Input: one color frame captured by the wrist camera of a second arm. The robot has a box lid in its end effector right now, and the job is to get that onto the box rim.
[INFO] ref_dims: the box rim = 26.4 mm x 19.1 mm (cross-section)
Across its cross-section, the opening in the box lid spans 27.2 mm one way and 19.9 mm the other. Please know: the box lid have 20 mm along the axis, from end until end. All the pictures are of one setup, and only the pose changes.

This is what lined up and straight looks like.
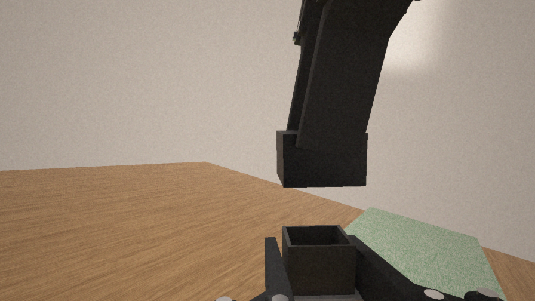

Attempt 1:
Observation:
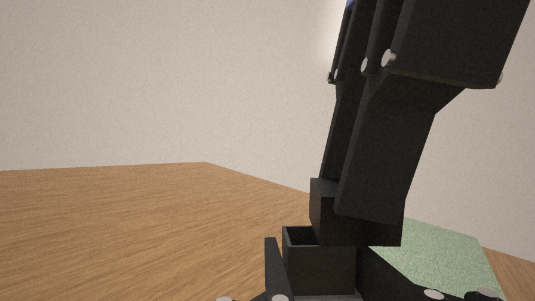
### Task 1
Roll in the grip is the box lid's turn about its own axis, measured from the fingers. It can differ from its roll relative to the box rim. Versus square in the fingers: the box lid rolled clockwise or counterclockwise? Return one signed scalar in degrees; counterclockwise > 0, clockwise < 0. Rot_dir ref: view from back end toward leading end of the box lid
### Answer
0.0
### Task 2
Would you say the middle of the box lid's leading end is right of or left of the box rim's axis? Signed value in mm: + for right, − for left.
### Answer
13.6
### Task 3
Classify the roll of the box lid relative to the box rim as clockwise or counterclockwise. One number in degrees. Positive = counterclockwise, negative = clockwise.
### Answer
-3.2
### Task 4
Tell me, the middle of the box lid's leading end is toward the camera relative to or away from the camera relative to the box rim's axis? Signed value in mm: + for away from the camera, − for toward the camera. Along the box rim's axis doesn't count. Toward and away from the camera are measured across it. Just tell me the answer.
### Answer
5.4

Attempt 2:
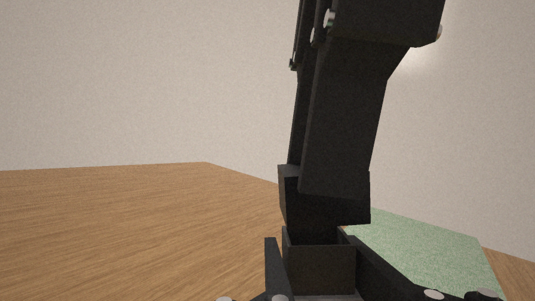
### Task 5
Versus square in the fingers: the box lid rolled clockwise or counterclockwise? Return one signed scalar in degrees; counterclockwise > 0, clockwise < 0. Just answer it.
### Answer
0.0
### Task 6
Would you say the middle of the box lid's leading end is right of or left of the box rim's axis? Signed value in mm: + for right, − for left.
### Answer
1.7
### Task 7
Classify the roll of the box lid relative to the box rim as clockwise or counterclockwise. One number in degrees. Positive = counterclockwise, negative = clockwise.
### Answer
0.0
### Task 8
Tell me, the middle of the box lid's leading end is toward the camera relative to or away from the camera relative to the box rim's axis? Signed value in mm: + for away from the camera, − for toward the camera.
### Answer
-2.2

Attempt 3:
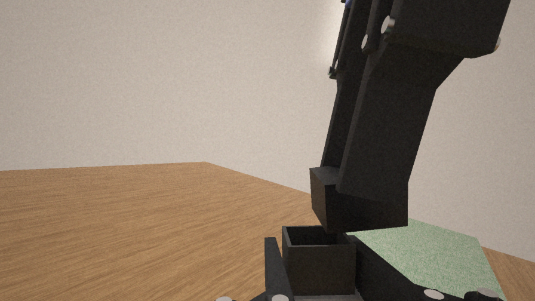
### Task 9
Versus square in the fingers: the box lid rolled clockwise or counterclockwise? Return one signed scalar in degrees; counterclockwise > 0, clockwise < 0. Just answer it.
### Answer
4.0
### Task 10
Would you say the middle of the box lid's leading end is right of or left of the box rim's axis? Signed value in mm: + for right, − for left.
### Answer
15.4
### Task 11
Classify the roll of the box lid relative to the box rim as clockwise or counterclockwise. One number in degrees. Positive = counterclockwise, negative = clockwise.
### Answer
0.5
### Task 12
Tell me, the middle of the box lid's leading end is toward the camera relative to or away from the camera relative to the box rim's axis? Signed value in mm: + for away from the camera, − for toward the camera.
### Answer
5.5

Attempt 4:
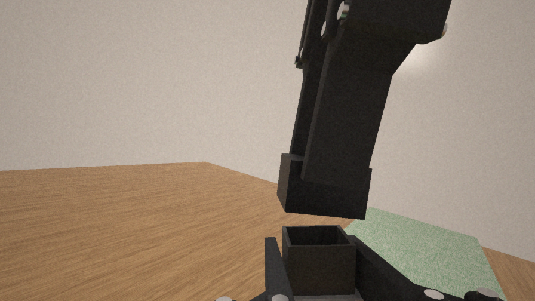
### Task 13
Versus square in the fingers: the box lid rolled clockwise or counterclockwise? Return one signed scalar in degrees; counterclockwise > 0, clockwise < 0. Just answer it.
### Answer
-0.1
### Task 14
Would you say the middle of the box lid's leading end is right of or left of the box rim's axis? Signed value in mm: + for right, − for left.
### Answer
0.0
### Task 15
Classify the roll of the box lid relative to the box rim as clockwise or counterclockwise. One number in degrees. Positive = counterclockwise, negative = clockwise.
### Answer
1.3
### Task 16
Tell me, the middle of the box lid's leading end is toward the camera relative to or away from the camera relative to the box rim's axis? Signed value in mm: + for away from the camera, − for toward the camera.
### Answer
0.2

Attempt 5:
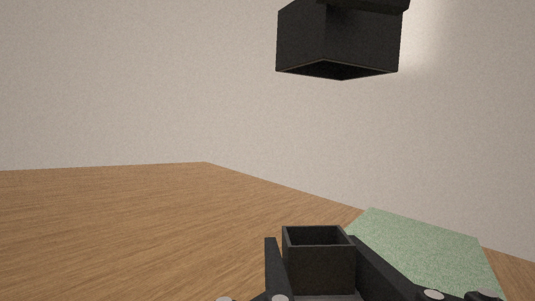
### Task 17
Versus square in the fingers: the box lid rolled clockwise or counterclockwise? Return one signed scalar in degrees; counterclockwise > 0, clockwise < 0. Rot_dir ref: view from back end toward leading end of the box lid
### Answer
26.5
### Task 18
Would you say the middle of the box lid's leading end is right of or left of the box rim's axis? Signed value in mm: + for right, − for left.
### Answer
5.6
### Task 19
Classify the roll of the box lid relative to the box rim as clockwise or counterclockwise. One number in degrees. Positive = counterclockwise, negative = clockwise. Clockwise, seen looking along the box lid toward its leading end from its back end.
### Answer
26.6
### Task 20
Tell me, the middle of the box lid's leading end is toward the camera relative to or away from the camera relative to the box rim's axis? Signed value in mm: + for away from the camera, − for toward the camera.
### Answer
-17.5

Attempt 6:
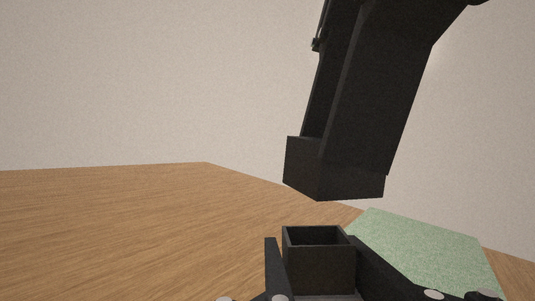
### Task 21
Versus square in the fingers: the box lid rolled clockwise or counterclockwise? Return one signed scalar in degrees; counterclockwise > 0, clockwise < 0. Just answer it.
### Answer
22.3
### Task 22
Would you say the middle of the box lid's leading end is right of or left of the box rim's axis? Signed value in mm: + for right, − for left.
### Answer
5.4
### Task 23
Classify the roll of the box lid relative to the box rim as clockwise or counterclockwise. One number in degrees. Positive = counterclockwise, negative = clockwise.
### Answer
22.3
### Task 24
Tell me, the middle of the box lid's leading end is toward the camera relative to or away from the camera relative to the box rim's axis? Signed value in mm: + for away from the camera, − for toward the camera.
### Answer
-3.2

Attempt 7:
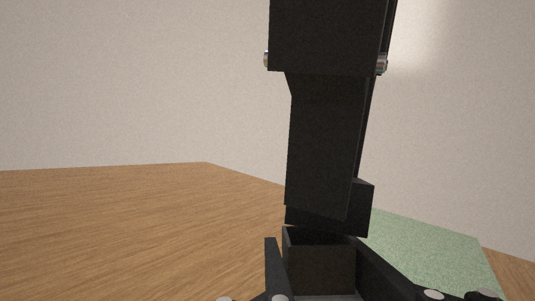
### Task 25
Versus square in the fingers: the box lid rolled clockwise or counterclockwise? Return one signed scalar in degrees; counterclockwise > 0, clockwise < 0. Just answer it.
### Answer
17.6
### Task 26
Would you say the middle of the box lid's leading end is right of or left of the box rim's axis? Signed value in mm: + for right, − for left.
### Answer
2.1
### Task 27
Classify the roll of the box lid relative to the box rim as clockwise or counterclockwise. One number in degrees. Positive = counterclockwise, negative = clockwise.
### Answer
-9.3
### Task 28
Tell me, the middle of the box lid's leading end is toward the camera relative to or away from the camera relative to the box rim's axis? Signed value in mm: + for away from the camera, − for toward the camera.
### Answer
0.6
